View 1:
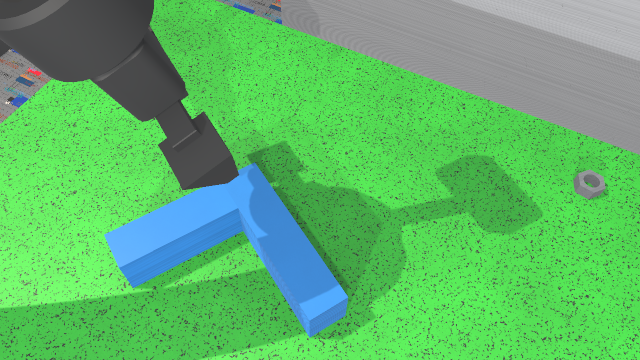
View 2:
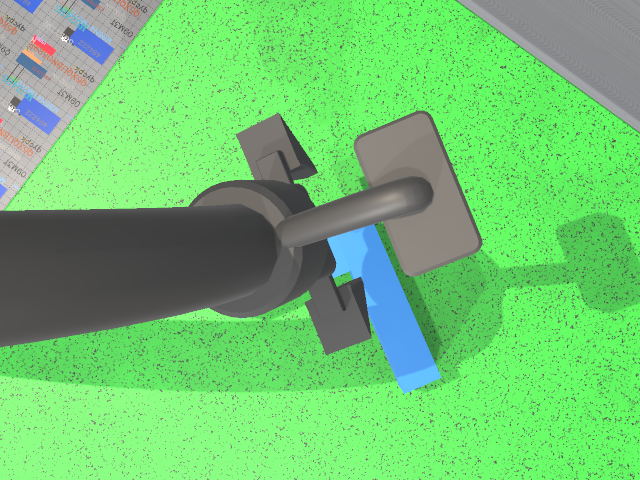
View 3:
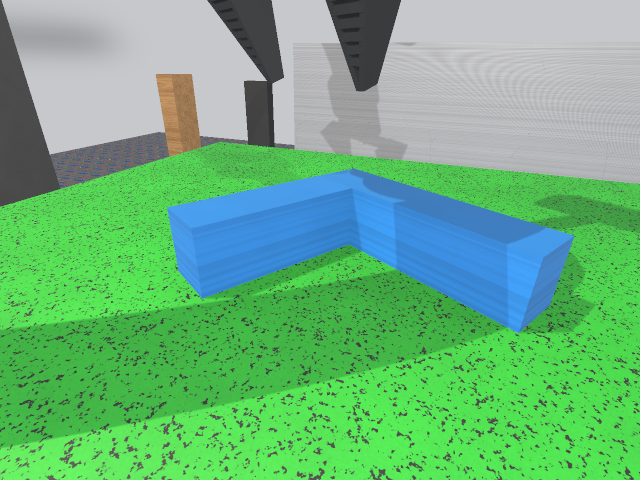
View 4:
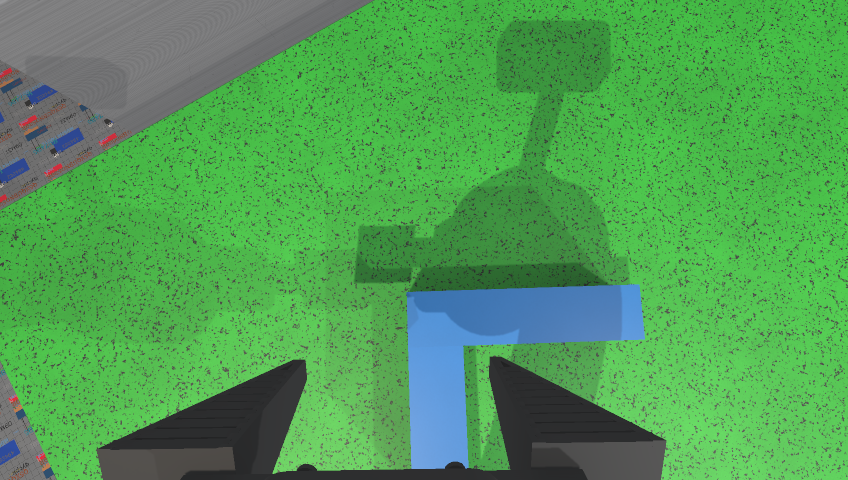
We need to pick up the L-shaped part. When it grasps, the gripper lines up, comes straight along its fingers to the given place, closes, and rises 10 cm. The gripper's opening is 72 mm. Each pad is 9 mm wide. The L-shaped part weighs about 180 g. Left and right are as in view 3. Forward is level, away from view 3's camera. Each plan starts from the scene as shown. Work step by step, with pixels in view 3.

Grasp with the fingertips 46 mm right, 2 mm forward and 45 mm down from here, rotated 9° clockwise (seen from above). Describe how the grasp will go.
Open fingertips: (358, 155) and (439, 185)
Their height above the table: 37 mm
Way in: clear.
Between the pads: nothing. They close 3 mm short of it.
Answer: The fingers miss it, and close on air.

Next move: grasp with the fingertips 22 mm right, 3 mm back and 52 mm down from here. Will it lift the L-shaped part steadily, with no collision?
Open fingertips: (314, 168) and (399, 199)
Their height above the table: 30 mm
Way in: a finger hits the L-shaped part at (397, 197).
Answer: No.

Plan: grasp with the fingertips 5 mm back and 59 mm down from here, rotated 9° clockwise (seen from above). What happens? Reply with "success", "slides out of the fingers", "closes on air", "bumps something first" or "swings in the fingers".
Open fingertips: (288, 178) and (347, 215)
Their height above the table: 23 mm
Way in: clear.
The fingers overlap it by 12 mm from their tips.
Width at the pads: 29 mm
Once gripped, the pads press on it about 5° from head-on.
Weight: about 180 g
Center of mass: (355, 229)
The pads can hold that.
Answer: success
